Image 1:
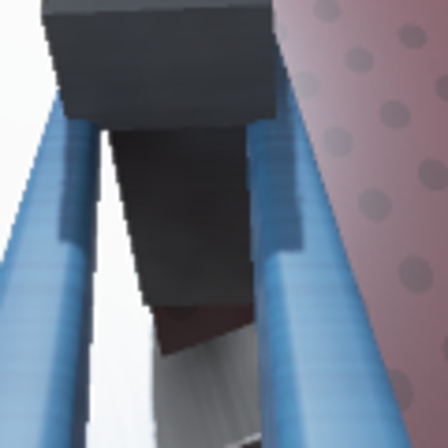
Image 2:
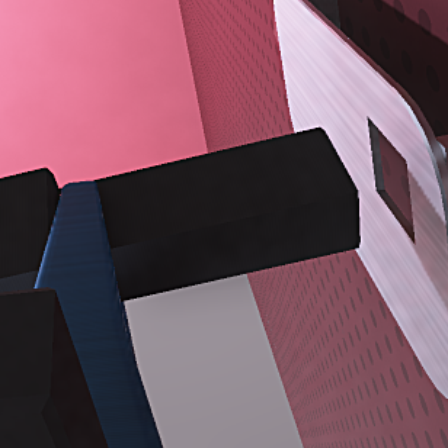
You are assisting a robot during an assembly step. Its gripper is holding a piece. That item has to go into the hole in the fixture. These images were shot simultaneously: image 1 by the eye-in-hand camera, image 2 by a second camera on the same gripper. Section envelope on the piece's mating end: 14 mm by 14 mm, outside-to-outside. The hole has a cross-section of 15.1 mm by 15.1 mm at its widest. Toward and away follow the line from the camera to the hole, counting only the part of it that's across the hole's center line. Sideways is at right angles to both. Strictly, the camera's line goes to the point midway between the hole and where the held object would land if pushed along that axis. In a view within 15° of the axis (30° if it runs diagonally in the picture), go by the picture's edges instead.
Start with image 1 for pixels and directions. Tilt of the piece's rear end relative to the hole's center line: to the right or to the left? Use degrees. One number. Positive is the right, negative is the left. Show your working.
Tip at (198, 245)
50 mm back along its center line: (170, 22)
If it were straight, that would be at (187, 3)
The difference has a component of 17.7 px to the left
At about 9.83 px/mm, that's 17.7 / 9.83 = 1.8 mm
Its rear end leans asin(1.8 / 50) = 2° that way, so its tip points to the right
=> -2
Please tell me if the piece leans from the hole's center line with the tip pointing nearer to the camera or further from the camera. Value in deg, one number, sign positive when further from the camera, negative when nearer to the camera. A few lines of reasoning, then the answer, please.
Tip at (198, 245)
50 mm back along its center line: (170, 22)
If it were straight, that would be at (187, 3)
The difference has a component of 18.1 px nearer to the camera
At about 8.61 px/mm, that's 18.1 / 8.61 = 2.1 mm
Its rear end leans asin(2.1 / 50) = 2° that way, so its tip points further from the camera
=> 2
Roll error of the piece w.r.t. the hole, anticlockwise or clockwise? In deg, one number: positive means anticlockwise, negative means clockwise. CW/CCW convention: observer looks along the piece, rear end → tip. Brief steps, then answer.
Across its tip, its midline runs from (148, 247) to (247, 243)
Matched to the hole, that would run from (150, 263) to (244, 227)
So it's rolled about 18° clockwise
=> -18
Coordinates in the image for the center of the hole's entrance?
(200, 275)
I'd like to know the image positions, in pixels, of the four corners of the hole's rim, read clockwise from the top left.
(130, 237), (233, 201), (274, 315), (162, 358)
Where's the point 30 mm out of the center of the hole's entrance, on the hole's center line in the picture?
(194, 152)
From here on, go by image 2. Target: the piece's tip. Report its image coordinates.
(342, 185)
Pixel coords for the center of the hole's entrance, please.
(390, 177)
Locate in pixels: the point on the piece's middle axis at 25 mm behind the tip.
(196, 219)
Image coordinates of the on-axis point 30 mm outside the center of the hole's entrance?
(210, 207)
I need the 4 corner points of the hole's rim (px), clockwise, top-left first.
(367, 115), (406, 161), (415, 245), (376, 190)
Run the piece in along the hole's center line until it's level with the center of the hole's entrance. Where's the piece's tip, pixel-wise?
(389, 177)
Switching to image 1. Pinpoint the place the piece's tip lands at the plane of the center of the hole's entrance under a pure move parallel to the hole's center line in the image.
(199, 274)
